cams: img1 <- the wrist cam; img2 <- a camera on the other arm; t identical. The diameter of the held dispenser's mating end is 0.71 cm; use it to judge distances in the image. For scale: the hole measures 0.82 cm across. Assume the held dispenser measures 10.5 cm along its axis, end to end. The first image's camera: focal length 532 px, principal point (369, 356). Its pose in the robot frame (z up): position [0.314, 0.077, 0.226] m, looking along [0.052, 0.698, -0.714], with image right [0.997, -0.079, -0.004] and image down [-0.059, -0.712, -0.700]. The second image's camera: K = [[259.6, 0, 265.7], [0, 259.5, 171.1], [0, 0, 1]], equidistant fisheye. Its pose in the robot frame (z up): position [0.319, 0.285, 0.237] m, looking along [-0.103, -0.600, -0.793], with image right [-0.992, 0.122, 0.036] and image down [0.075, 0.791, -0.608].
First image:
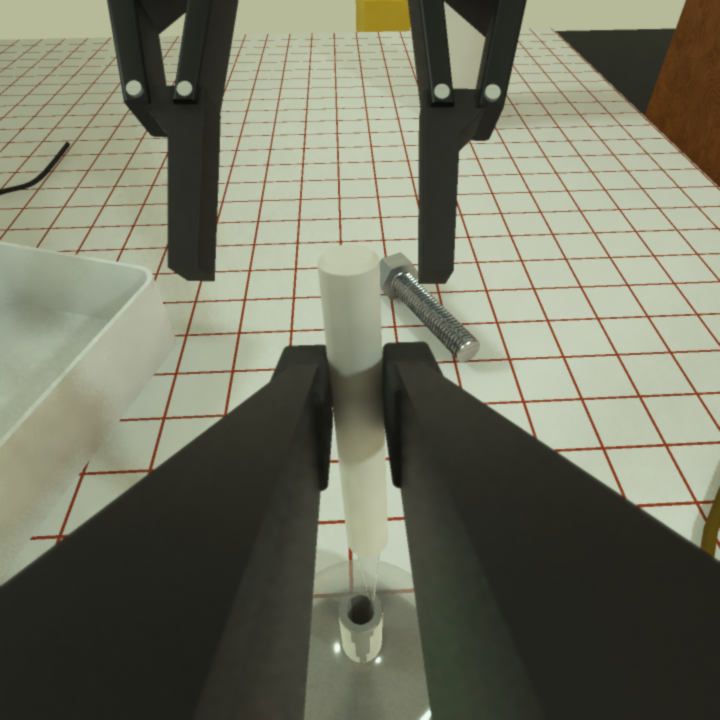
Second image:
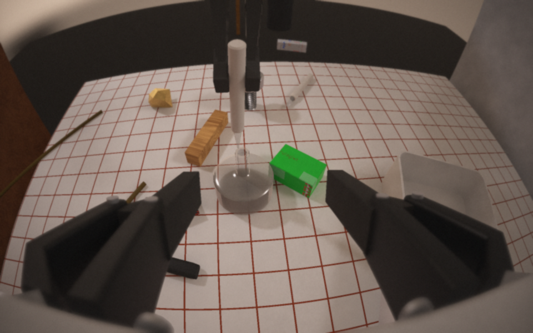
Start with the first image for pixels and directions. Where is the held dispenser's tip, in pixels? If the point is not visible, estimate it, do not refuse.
(371, 598)
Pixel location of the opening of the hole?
(360, 609)
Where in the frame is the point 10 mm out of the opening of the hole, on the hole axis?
(360, 596)
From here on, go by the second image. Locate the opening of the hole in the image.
(242, 152)
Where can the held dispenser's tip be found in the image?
(238, 148)
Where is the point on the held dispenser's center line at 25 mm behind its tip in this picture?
(237, 130)
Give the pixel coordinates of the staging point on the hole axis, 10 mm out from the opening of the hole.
(241, 144)
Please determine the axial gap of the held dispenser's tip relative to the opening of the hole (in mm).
6.5
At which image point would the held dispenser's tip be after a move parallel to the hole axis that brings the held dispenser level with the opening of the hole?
(238, 153)
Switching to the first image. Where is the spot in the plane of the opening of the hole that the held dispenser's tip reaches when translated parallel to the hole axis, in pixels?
(371, 606)
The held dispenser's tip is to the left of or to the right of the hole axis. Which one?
Right
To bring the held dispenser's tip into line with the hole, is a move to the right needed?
No
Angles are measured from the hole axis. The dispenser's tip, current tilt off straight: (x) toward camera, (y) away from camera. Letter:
x
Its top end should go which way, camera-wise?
Toward the camera.
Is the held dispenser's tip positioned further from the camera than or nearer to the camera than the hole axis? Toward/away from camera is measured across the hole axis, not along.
Further
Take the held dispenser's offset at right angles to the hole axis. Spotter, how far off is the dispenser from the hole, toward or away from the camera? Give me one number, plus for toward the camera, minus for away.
-0.7 mm
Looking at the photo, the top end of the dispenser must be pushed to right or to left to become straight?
right
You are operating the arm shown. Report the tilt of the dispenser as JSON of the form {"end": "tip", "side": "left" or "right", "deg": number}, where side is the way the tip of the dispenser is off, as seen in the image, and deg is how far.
{"end": "tip", "side": "right", "deg": 1.8}
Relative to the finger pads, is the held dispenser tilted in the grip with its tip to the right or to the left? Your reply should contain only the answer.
Right
